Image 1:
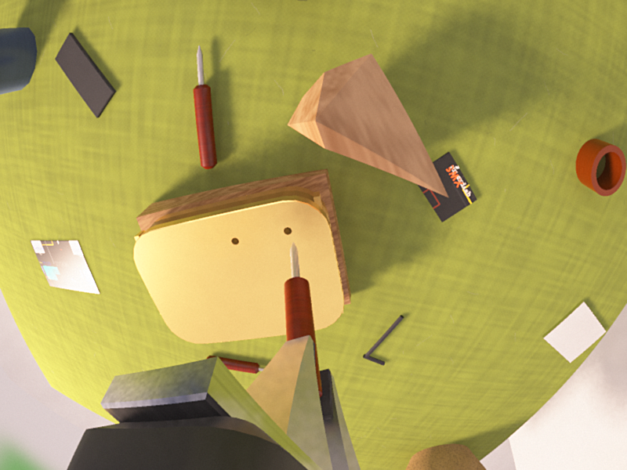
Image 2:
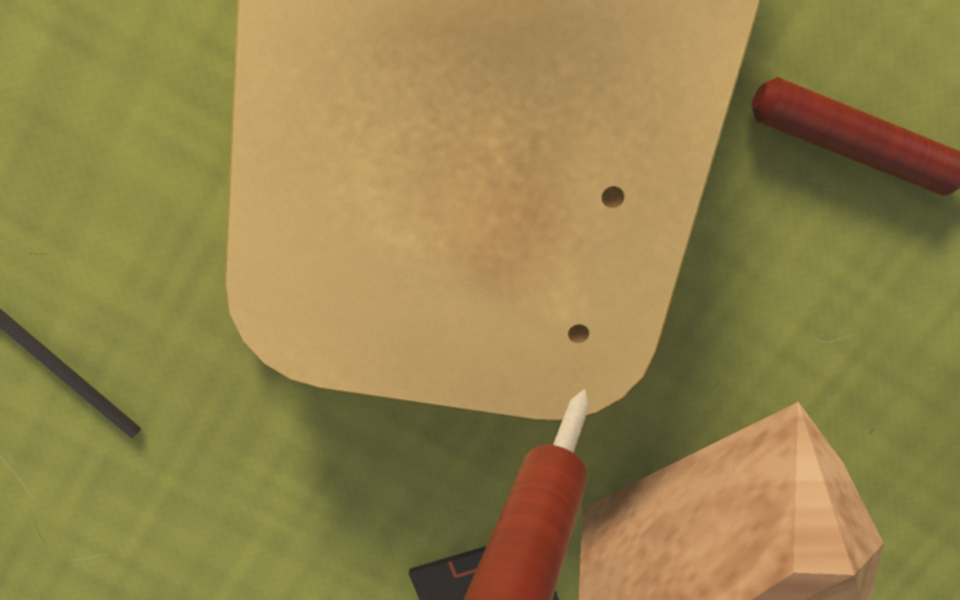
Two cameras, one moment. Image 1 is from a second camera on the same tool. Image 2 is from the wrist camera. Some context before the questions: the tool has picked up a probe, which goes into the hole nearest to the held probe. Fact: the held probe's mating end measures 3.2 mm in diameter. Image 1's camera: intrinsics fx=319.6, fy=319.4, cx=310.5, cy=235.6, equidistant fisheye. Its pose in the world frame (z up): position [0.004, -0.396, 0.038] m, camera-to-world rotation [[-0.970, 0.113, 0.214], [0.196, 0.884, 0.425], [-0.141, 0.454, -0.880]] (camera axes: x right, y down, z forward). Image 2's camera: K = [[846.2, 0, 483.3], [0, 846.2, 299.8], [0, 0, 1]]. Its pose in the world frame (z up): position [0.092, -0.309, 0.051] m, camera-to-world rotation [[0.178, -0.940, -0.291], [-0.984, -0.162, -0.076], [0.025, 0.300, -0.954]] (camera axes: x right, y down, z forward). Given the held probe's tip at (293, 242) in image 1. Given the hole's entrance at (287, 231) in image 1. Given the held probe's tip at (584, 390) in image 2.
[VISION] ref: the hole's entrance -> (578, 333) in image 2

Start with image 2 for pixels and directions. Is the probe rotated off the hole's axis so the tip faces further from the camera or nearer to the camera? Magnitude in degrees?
5 degrees further

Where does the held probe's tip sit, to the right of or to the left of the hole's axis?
Left

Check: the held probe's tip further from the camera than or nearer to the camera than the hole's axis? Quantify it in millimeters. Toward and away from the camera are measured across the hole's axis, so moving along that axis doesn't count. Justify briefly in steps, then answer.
Image 2: tip at (584, 390), hole at (578, 333)
Image 1: tip at (293, 242), hole at (287, 231)
Let g be the gap along the axis, d the offset away from image 2's camera, and s the offset to the right in image 2
s ≈ -1.1 mm
In image 2 it looks 9.4 mm out along the axis: 0.48 g + 0.88 d + 0.01 s = 9.4
In image 1 it looks 4.3 mm out along the axis: 0.42 g - 0.64 d - 0.64 s = 4.3
Solving: g = 13.6 mm, d = 3.3 mm
Final answer: 3.3 mm further

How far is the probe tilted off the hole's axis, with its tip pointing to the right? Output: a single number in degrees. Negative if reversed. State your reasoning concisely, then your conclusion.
Tip at (584, 390)
30 mm back along its center line: (544, 500)
If it were straight, that would be at (608, 509)
The difference has a component of 60.8 px to the left
At about 7.47 px/mm, that's 60.8 / 7.47 = 8.1 mm
Its tail end leans asin(8.1 / 30) = 16° that way, so its tip points to the right
Final answer: 16
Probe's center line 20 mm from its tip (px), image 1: (296, 278)
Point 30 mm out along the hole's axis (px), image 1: (282, 264)
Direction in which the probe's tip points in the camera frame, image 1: [-0.09, -0.66, 0.75]
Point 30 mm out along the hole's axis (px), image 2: (599, 429)
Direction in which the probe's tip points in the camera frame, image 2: [0.28, -0.40, 0.87]
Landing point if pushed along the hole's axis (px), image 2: (576, 350)
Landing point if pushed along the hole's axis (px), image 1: (294, 229)

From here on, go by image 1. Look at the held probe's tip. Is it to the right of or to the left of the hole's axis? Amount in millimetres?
3.2 mm right

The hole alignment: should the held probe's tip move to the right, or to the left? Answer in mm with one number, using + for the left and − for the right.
3.2

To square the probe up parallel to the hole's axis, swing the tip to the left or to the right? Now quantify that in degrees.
7 degrees right

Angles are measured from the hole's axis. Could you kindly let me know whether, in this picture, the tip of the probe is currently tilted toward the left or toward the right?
The tip is tilted toward the left.

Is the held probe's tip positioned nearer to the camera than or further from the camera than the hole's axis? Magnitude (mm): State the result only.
1.5 mm nearer
